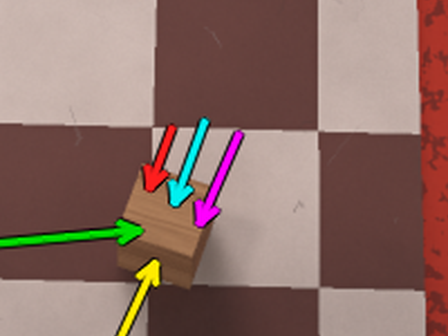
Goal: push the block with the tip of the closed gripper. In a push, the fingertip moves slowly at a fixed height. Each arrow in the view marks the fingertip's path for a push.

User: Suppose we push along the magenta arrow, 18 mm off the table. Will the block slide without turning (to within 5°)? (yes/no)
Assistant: no
